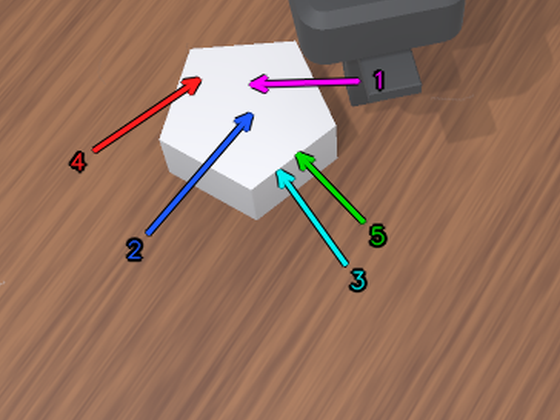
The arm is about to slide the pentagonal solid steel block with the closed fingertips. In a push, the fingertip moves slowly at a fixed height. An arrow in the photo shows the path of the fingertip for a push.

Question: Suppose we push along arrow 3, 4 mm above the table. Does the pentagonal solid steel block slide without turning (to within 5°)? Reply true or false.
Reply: true
